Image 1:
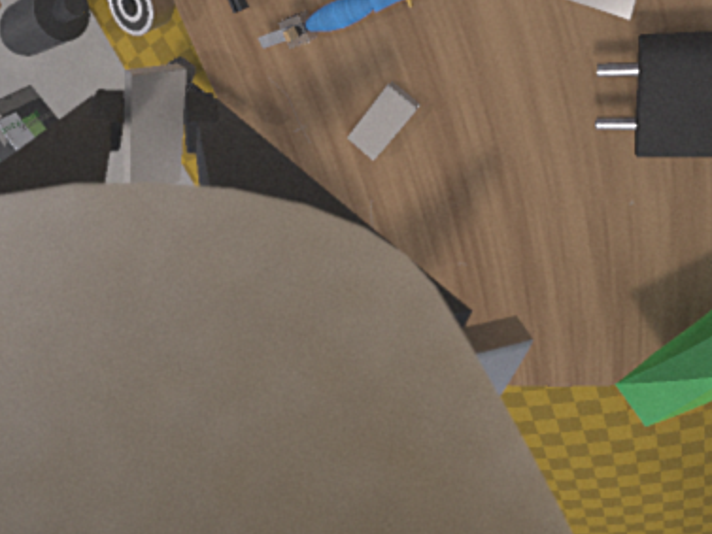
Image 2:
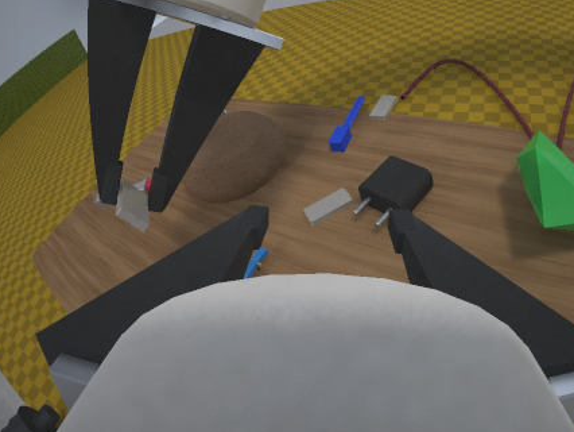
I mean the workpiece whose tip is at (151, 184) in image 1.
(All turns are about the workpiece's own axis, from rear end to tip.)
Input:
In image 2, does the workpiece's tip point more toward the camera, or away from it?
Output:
toward
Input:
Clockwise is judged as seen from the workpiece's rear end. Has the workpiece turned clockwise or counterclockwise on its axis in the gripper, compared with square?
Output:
counterclockwise
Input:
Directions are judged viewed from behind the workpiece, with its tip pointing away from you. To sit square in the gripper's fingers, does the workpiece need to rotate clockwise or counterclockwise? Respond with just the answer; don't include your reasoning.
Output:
clockwise
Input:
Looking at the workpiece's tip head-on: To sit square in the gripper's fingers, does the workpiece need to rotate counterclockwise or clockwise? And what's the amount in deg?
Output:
counterclockwise, 26°
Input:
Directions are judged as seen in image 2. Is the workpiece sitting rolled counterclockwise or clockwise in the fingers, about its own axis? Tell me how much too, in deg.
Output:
clockwise, 26°
